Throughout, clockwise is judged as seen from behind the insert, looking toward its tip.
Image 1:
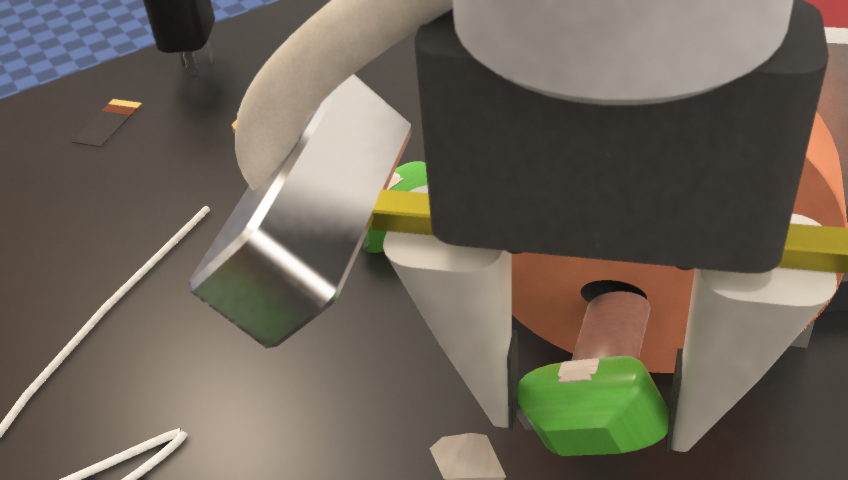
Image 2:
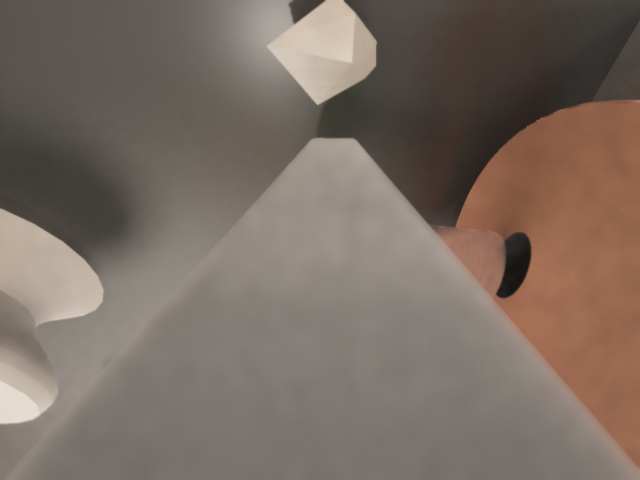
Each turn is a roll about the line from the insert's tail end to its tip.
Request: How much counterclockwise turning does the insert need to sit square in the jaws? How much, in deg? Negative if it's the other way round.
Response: -25
